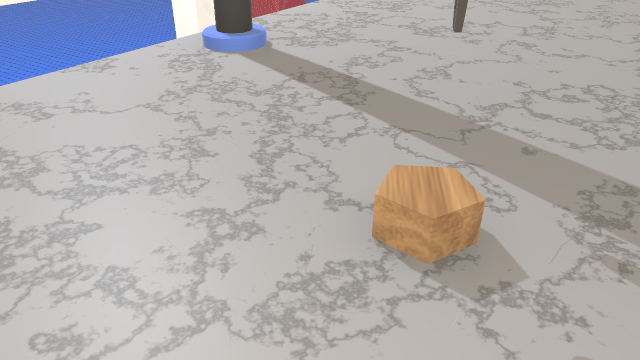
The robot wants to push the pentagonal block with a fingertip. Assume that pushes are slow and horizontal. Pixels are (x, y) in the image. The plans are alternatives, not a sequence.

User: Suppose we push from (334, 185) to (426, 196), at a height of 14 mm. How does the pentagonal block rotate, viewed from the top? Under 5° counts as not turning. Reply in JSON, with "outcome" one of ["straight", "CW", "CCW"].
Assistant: {"outcome": "CW"}

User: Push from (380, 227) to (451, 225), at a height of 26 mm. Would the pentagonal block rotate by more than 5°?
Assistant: Yes

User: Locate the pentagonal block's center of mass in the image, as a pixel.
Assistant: (425, 209)

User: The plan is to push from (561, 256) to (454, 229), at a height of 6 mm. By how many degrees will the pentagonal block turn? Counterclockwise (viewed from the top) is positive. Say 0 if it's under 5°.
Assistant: 0

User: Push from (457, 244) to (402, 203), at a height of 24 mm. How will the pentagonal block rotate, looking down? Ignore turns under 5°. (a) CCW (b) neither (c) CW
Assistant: c

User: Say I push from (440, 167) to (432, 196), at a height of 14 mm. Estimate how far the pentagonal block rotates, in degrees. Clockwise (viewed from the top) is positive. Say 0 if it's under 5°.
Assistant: 0

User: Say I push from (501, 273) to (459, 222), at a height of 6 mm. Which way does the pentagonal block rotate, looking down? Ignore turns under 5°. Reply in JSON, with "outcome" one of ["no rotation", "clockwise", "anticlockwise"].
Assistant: {"outcome": "anticlockwise"}

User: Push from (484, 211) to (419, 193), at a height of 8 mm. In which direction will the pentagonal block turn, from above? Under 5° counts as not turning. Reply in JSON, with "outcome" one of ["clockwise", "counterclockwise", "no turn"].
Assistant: {"outcome": "counterclockwise"}
